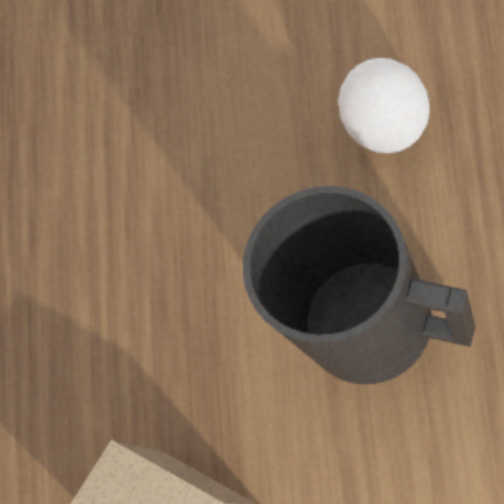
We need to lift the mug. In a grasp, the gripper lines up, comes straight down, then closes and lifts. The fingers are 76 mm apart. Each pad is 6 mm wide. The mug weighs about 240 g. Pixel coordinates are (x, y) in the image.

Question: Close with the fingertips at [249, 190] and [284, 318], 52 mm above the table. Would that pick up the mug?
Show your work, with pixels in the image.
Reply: Way in: a finger hits the mug at [247, 291].
Answer: No.
